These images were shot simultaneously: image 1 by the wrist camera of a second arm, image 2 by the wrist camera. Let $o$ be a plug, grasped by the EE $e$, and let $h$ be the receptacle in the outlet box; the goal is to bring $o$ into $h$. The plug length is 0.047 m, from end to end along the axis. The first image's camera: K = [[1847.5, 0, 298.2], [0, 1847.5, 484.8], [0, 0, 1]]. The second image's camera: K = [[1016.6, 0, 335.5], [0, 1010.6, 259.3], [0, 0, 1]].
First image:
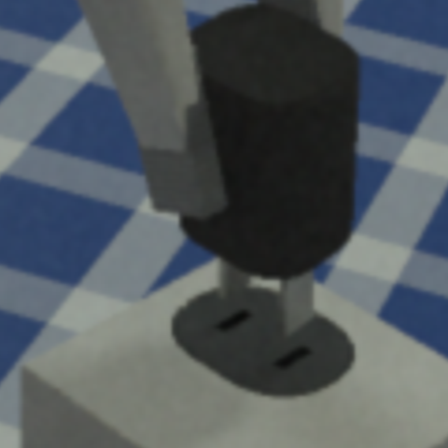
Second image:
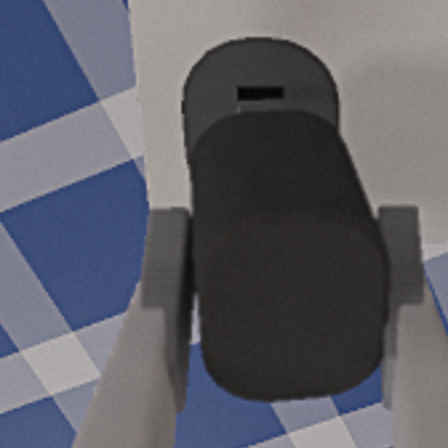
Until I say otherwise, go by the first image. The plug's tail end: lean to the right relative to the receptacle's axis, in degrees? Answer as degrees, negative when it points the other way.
-4
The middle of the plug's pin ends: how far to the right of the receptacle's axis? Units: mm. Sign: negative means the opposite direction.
0
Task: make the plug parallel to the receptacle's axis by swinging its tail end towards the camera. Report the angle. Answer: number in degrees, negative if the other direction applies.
-6
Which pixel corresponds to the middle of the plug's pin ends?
(265, 308)
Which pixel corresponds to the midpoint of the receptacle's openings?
(263, 338)
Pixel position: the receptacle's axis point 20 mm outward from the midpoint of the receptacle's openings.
(274, 233)
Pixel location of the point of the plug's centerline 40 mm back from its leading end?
(266, 94)
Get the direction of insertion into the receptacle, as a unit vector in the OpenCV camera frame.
[-0.10, 0.75, 0.66]
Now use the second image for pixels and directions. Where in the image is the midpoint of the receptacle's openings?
(262, 131)
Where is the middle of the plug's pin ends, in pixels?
(260, 147)
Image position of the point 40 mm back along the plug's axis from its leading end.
(289, 282)
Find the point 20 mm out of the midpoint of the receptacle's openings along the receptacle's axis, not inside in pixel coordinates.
(255, 187)
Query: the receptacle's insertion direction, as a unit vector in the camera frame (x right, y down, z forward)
[-0.02, -0.49, 0.87]
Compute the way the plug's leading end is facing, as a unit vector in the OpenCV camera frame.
[-0.15, -0.49, 0.86]
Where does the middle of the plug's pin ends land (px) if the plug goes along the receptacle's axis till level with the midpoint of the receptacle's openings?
(262, 132)
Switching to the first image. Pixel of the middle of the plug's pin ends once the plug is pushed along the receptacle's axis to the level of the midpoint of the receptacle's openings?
(262, 338)
